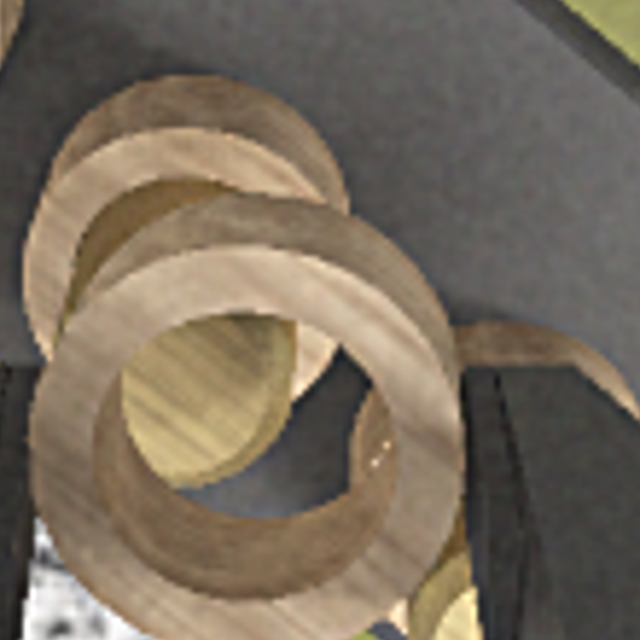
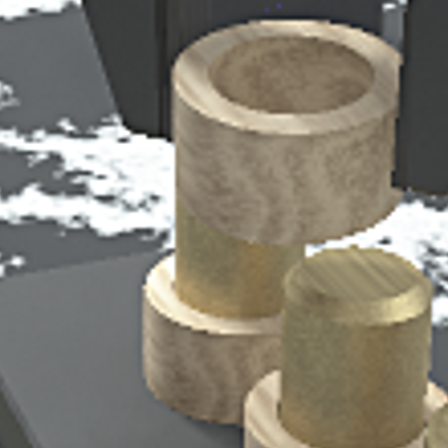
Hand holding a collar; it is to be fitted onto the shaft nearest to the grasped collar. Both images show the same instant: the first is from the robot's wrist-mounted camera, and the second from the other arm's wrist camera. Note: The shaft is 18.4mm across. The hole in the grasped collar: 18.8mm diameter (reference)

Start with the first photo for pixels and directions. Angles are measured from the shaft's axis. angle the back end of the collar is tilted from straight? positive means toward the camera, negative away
+7°
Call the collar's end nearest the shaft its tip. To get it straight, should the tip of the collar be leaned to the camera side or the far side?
Lean it 7° to the camera side.
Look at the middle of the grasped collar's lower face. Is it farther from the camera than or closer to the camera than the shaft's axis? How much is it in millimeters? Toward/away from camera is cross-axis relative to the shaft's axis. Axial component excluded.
6.7 mm closer
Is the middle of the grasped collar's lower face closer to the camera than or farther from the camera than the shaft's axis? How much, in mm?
6.7 mm closer
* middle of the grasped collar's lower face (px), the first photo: (259, 388)
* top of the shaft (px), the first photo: (169, 388)
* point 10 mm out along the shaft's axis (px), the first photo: (160, 448)
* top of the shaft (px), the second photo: (359, 272)
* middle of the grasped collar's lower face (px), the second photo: (289, 182)
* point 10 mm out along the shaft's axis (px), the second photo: (363, 197)
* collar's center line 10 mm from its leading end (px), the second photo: (290, 108)
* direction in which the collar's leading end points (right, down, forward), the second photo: [0.01, 0.86, 0.50]
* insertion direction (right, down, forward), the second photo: [-0.02, 0.92, 0.39]
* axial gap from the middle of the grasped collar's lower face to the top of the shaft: 12.7 mm
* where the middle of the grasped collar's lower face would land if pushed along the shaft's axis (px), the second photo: (285, 278)
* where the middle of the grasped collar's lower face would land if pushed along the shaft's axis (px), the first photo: (265, 315)
